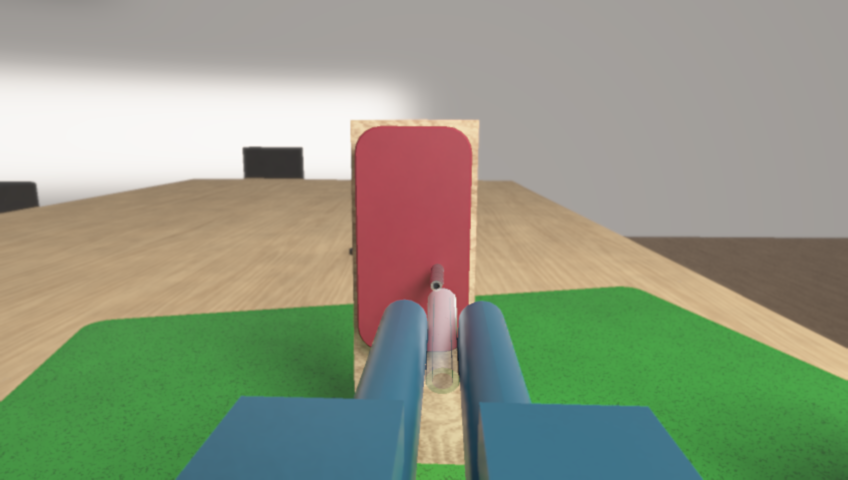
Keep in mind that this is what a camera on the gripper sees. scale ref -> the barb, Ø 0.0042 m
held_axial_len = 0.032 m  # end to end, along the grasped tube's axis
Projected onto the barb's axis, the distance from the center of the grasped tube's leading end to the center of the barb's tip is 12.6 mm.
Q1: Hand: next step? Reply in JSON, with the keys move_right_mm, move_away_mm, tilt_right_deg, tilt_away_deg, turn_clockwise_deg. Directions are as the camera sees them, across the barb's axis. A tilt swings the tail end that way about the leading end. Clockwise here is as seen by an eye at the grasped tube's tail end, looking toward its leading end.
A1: {"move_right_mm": -1.7, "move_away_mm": -0.2, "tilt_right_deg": -1, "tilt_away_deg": -17, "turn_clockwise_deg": 0}
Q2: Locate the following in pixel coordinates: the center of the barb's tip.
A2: (436, 286)
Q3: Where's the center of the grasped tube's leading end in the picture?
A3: (441, 299)
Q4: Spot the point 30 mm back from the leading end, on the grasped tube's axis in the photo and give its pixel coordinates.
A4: (442, 375)
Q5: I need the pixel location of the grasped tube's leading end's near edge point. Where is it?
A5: (442, 287)
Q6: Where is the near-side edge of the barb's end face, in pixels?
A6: (436, 280)
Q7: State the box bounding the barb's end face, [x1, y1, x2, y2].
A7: [430, 280, 441, 291]
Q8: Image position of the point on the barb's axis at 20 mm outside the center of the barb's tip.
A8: (435, 307)
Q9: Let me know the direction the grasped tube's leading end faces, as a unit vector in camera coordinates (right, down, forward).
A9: [0.02, -0.46, 0.89]
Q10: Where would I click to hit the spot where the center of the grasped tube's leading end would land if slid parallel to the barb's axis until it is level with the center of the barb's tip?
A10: (442, 286)
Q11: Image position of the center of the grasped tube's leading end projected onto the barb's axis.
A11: (435, 298)
